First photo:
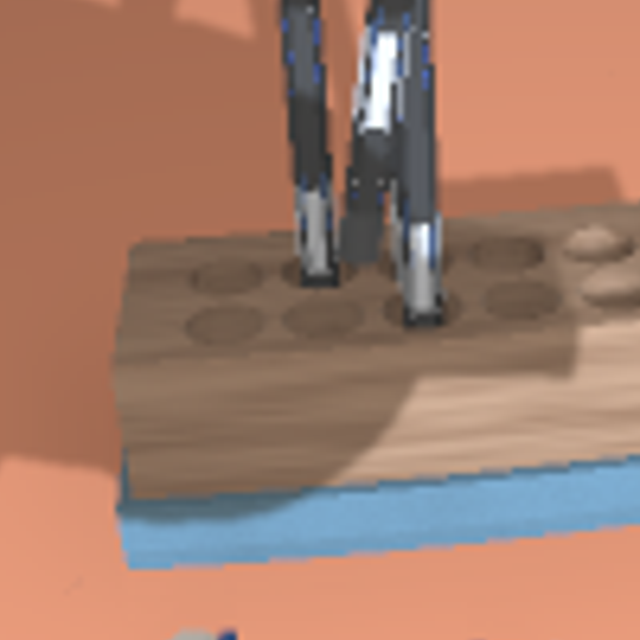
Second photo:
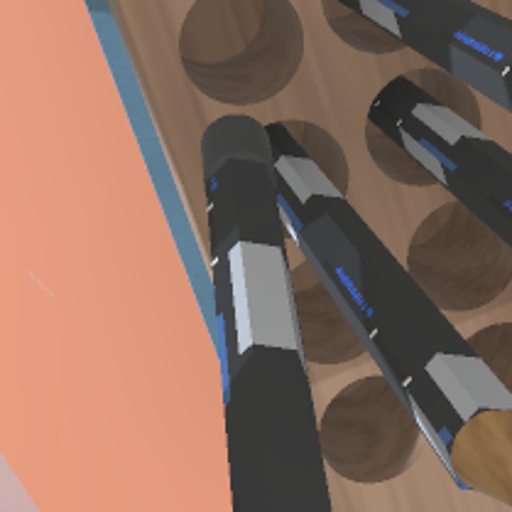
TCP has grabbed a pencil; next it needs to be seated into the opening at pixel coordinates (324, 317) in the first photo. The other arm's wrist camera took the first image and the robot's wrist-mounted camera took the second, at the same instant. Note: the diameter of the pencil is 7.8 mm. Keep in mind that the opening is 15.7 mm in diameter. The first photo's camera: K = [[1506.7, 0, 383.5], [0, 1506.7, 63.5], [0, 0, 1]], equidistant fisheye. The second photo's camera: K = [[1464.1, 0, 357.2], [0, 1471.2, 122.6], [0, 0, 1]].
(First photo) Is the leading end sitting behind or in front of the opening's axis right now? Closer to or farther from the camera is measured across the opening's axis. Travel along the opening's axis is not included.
in front
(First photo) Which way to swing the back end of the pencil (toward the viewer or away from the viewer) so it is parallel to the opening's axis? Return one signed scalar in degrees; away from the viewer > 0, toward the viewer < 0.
9.4
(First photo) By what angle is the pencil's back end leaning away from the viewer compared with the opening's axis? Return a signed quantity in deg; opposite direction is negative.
-9.4
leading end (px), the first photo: (357, 256)
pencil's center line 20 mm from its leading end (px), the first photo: (370, 164)
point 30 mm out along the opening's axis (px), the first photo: (312, 172)
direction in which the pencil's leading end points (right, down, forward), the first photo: [-0.11, 0.87, 0.49]
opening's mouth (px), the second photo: (242, 43)
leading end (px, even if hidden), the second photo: (234, 141)
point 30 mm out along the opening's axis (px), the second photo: (290, 94)
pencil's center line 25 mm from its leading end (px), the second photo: (249, 250)
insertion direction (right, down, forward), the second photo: [-0.24, -0.23, 0.94]
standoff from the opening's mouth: 15 mm
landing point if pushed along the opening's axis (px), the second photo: (214, 111)
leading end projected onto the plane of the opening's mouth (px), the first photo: (363, 330)
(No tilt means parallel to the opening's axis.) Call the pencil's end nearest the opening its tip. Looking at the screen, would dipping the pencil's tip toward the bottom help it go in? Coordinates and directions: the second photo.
Yes
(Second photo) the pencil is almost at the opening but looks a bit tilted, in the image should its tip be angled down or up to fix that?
its tip should be angled down.
